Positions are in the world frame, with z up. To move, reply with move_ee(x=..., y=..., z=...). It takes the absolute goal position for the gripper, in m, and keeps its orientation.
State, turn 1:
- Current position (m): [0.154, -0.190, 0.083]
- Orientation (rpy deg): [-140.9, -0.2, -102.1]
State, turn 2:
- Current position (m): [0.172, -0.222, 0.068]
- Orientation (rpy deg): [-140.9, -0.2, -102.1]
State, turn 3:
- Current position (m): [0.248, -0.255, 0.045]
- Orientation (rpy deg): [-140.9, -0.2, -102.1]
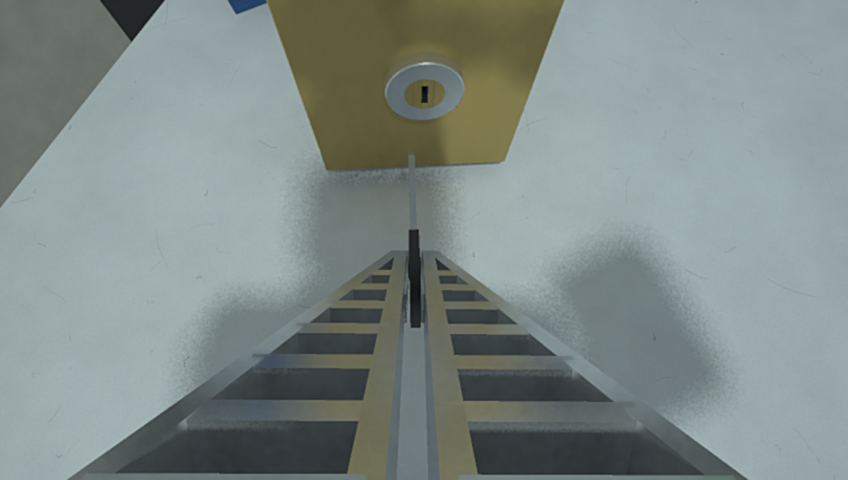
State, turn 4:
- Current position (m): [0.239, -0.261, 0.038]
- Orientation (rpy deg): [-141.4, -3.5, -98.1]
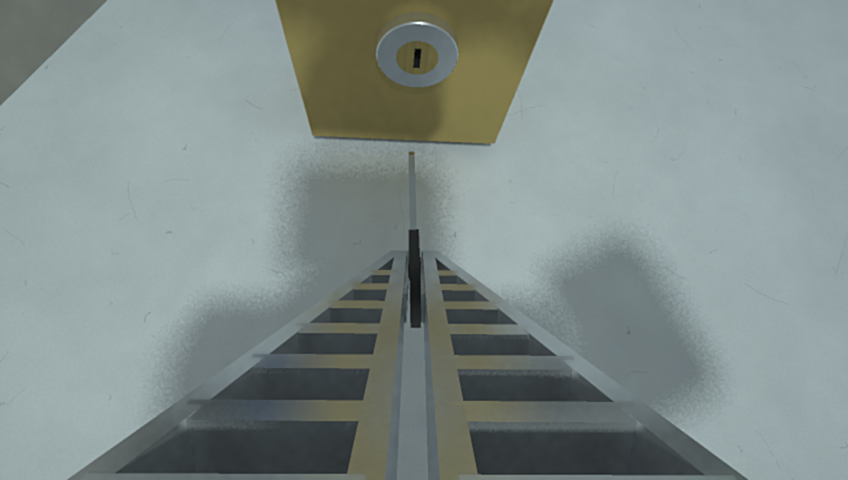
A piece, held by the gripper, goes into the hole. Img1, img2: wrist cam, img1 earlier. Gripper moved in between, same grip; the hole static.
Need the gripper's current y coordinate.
-0.261
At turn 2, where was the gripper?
[0.172, -0.222, 0.068]
